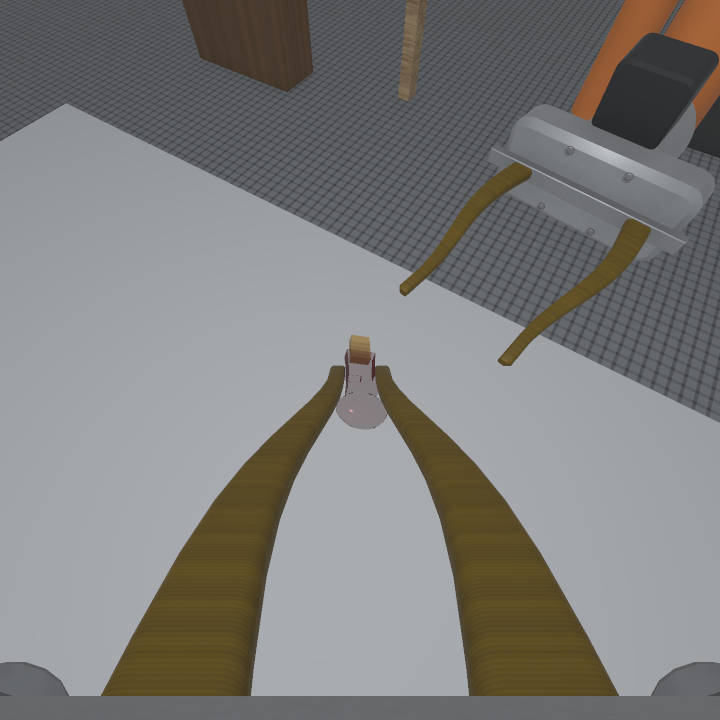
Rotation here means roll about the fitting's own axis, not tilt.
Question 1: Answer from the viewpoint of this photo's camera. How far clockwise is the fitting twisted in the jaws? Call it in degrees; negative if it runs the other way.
13.8
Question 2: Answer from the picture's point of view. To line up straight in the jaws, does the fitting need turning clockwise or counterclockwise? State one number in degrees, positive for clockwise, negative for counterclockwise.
-13.8
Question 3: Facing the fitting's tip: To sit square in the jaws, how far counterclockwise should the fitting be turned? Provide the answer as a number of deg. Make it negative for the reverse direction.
-13.8
